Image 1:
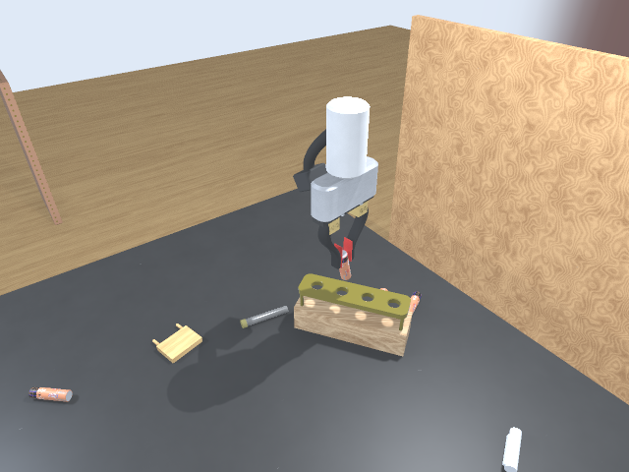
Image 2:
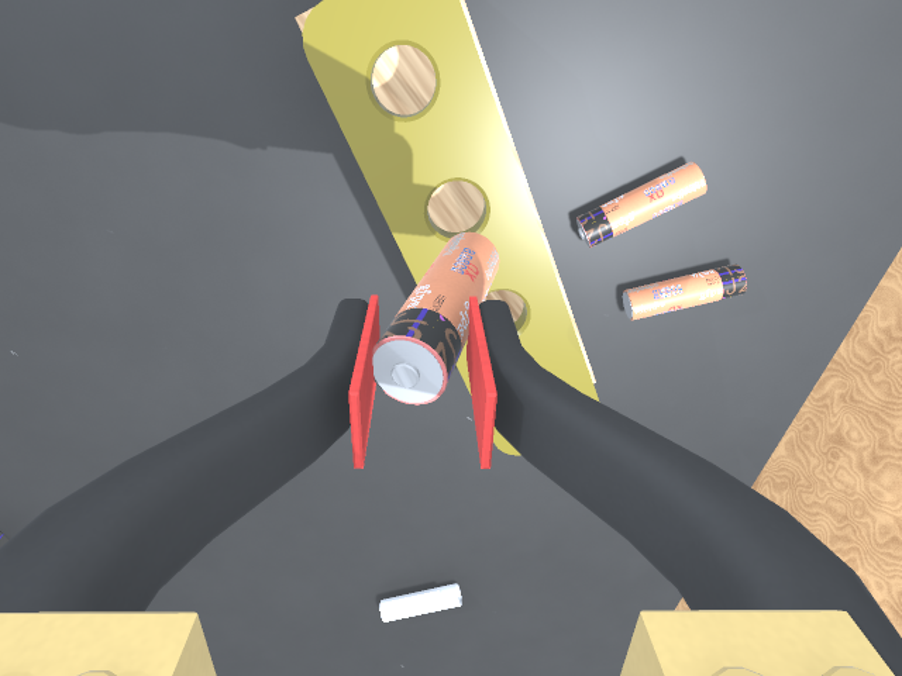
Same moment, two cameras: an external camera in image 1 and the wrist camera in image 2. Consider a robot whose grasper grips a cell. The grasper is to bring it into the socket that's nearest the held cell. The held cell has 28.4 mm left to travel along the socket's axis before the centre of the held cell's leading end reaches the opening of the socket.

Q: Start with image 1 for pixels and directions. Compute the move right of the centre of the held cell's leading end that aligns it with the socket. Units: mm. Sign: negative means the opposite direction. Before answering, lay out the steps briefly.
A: Tip at (345, 275), socket at (342, 290)
Gap along the axis ≈ 28.4 mm
Pushed straight in, it lands at (345, 291)
Its miss has a component of 3.3 px right
Scale that way ≈ 0.71 px/mm
Offset = 3.3 / 0.71 = 4.6 mm
Answer: -4.6
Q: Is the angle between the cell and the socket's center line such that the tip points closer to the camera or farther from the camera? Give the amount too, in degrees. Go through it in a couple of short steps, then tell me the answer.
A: If it were straight, the cell would be seen about 50° from end-on
It's seen about 35° from end-on
Its tail end leans 50 - 35 = 15° closer to the camera, so its tip points farther from the camera
Answer: 15° farther
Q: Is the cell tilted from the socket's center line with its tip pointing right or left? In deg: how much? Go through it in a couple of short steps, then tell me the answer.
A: Tip at (345, 275)
30 mm back along its center line: (343, 263)
If it were straight, that would be at (346, 258)
The difference has a component of 3.0 px left
At about 0.75 px/mm, that's 3.0 / 0.75 = 4.0 mm
Its tail end leans asin(4.0 / 30) = 8° that way, so its tip points right
Answer: 8° right
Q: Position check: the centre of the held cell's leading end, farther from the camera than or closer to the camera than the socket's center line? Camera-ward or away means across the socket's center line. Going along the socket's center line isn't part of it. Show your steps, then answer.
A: Image 1: tip at (345, 275), socket at (342, 290)
Image 2: tip at (471, 258), socket at (457, 211)
Let g be the gap along the axis, d the offset away from image 1's camera, and s the offset to the right in image 1
s ≈ 4.7 mm
In image 1 it looks 20.3 mm out along the axis: 0.74 g + 0.67 d = 20.3
In image 2 it looks 1.2 mm across the axis (right is positive): 0.89 d + 0.45 s = 1.2
Solving: g = 28.4 mm, d = -1.0 mm
Answer: Closer
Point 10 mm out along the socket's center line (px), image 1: (342, 285)
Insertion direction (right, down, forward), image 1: [0.01, 0.81, 0.58]
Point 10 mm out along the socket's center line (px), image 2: (458, 221)
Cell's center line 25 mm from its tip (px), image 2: (444, 305)
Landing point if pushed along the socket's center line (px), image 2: (463, 225)
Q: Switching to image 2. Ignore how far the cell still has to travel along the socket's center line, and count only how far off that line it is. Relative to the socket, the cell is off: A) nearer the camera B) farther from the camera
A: B
